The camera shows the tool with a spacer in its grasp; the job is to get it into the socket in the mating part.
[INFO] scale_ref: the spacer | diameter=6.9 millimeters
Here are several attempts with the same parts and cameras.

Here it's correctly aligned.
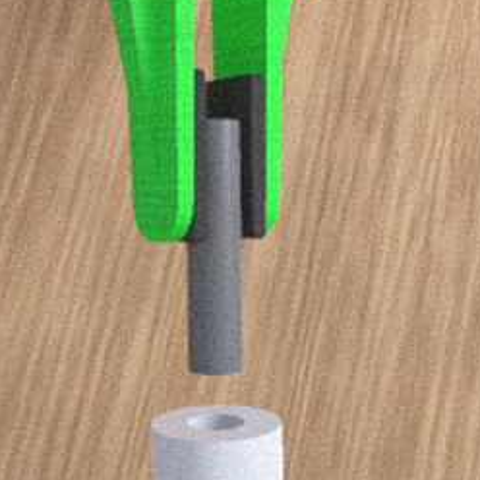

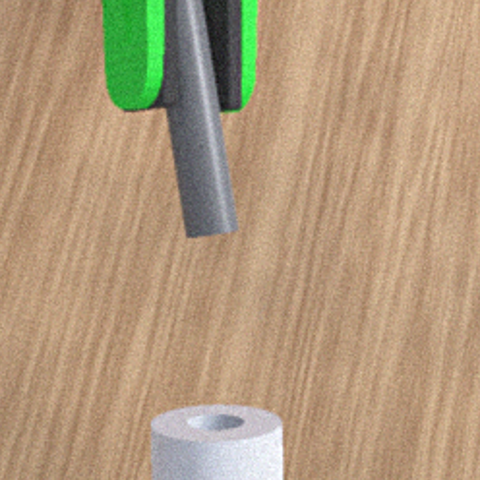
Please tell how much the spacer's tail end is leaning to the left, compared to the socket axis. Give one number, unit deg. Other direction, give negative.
8
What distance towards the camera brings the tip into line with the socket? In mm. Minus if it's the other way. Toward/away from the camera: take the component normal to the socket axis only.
1
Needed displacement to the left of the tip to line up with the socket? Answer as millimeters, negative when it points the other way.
0
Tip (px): (212, 233)
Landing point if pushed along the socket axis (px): (215, 419)
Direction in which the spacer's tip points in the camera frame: [0.16, 0.99, -0.05]

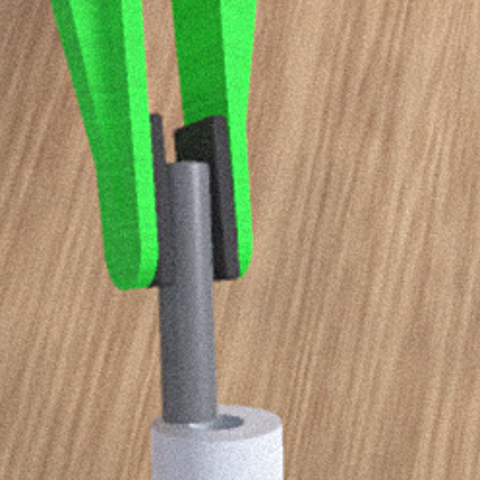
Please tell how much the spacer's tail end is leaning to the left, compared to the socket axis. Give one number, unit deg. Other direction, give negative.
1
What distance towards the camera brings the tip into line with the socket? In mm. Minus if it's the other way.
-3
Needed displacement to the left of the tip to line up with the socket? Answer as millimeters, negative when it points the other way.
-3
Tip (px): (190, 418)
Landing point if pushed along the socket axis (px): (190, 428)
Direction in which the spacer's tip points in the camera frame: [0.04, 0.99, -0.14]

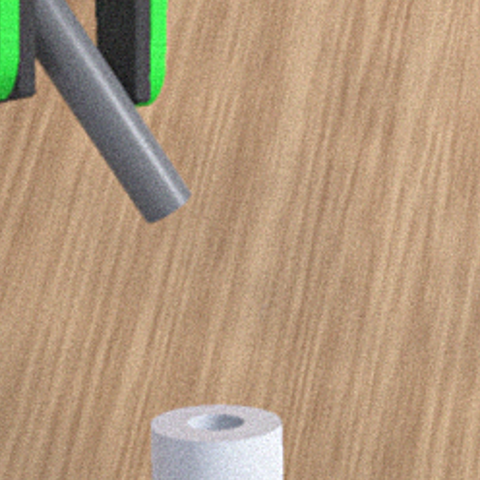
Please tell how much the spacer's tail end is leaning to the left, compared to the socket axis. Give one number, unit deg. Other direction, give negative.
32
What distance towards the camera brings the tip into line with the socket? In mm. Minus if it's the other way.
1
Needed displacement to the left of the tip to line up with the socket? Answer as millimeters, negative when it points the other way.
-6
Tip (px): (168, 207)
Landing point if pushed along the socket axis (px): (171, 420)
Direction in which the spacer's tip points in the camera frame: [0.53, 0.83, 0.19]

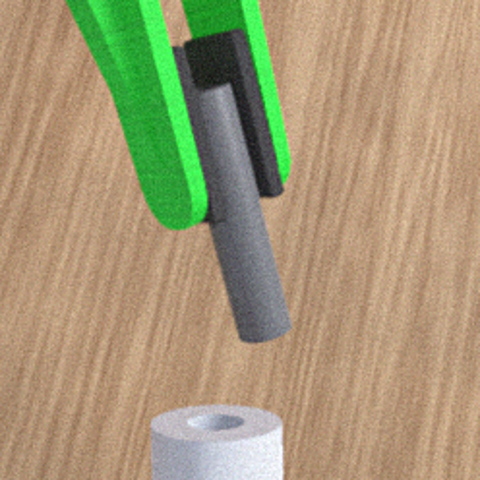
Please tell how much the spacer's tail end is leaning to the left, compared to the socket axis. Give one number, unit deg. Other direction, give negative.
13
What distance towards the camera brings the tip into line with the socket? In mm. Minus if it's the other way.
0
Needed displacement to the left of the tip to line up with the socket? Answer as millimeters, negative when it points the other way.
6
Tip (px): (265, 330)
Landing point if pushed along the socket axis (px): (266, 422)
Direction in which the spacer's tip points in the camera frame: [0.25, 0.96, 0.15]

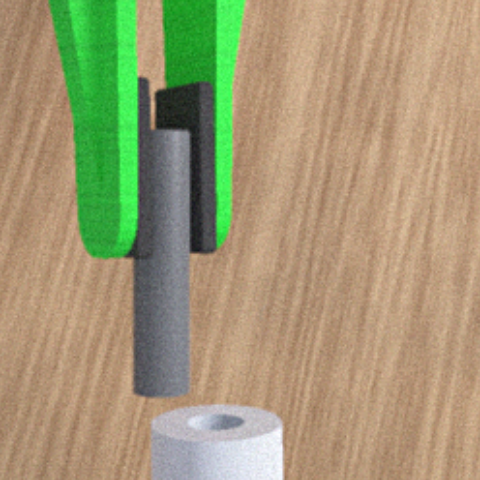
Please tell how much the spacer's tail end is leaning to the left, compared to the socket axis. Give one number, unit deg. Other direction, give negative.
-1
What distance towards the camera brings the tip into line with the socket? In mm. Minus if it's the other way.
-4
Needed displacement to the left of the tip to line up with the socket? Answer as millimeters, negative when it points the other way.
-7
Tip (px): (161, 390)
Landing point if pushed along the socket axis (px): (161, 433)
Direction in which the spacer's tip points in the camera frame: [0.00, 1.00, -0.04]

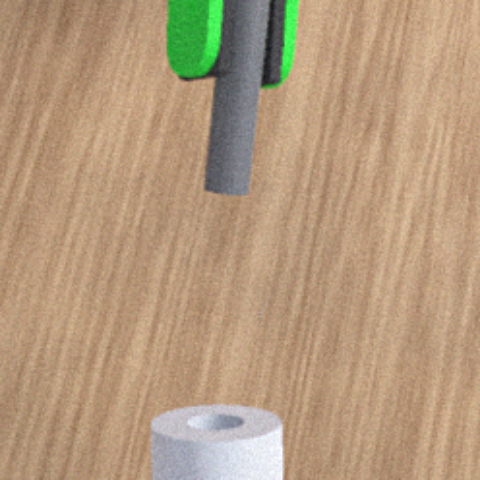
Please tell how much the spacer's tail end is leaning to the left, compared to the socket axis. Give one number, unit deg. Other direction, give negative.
-7
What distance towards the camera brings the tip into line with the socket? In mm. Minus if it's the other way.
20
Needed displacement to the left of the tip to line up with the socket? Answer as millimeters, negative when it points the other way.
2
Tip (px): (226, 191)
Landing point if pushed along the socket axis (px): (229, 384)
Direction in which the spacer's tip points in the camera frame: [-0.10, 0.99, 0.10]

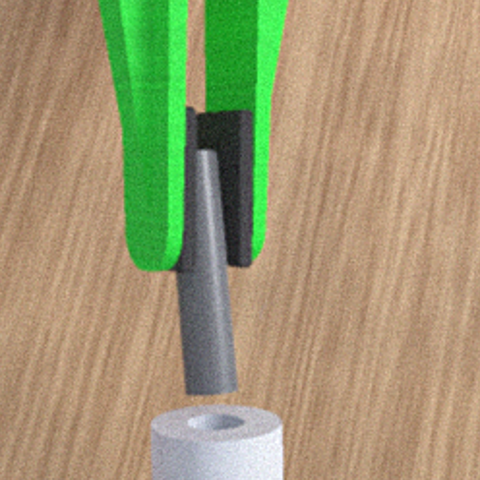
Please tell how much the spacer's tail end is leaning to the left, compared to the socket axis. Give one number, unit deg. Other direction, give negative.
4
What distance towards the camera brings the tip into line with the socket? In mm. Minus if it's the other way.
3
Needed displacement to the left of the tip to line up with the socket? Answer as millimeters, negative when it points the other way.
0
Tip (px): (211, 392)
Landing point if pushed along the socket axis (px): (212, 415)
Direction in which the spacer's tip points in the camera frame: [0.09, 0.98, -0.18]
